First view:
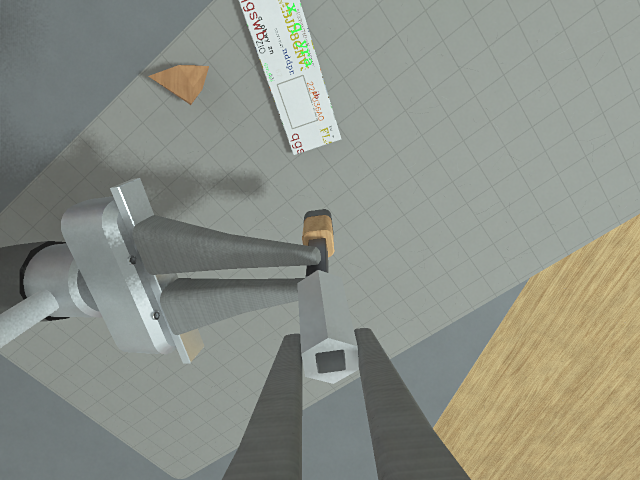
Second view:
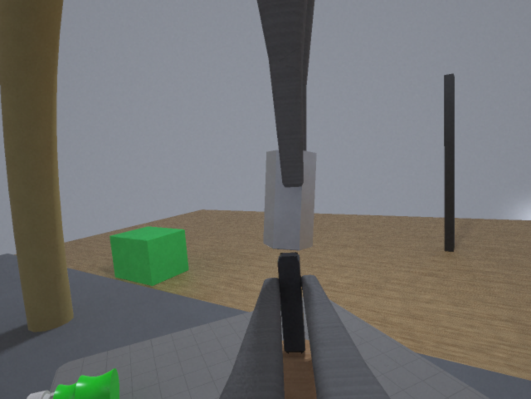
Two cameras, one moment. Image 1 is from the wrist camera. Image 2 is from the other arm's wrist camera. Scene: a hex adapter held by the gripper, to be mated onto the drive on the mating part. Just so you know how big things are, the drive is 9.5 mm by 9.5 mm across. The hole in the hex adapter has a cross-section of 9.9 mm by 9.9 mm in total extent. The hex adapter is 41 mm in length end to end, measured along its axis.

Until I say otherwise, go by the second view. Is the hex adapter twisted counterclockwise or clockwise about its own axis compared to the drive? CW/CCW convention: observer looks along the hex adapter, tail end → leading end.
clockwise
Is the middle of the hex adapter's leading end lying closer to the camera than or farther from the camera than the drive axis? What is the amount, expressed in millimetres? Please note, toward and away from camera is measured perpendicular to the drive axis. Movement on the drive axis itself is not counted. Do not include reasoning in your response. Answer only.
1.5 mm farther
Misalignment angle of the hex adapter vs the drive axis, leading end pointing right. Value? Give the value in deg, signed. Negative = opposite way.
-6
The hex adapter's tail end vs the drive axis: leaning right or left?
right
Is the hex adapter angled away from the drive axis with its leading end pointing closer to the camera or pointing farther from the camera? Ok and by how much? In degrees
4° closer
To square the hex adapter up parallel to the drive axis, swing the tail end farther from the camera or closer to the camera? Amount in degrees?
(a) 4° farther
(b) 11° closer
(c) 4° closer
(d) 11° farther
c
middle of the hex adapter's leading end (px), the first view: [320, 290]
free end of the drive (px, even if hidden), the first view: [317, 286]
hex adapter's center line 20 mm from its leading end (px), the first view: [325, 321]
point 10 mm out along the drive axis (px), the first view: [317, 299]
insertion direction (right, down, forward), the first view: [0.00, -0.40, 0.92]
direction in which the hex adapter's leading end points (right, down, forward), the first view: [-0.08, -0.48, 0.87]
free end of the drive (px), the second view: [288, 254]
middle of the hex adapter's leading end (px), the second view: [287, 245]
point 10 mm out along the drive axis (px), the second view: [286, 232]
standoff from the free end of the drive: 3.6 mm
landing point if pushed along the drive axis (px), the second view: [288, 253]
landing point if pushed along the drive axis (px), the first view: [320, 286]
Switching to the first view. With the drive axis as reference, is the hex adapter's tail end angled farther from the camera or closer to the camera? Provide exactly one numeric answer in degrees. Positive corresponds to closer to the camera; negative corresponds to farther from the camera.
-5
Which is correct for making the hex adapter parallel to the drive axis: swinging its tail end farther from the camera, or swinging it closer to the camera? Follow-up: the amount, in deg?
5° closer
